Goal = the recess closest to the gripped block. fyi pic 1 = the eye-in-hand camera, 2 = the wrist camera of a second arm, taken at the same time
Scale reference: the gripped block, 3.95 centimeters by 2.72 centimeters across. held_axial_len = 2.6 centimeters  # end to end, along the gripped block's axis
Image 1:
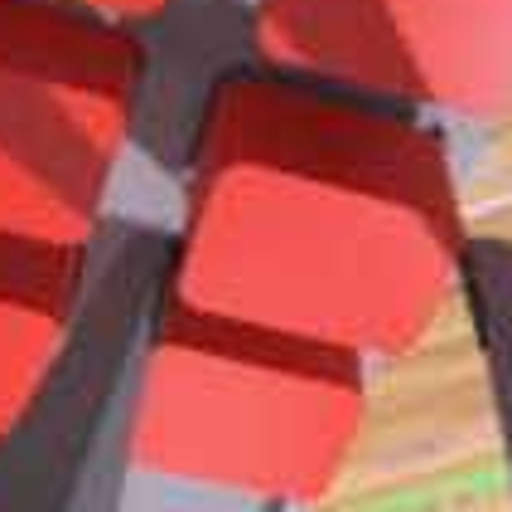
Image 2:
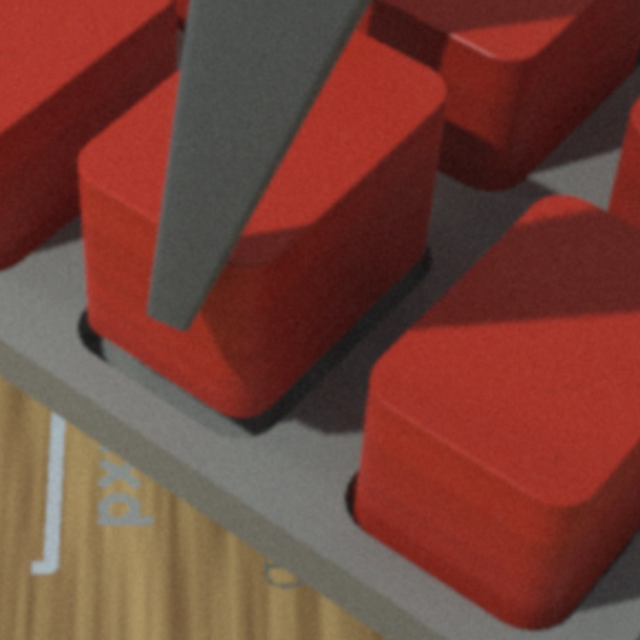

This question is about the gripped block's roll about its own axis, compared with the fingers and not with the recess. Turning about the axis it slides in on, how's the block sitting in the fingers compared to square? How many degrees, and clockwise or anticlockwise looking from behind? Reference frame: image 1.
19 degrees clockwise
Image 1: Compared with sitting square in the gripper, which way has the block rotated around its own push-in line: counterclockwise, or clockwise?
It has rotated clockwise, by 19 degrees.
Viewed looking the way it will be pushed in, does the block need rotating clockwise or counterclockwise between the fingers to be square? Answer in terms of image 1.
counterclockwise
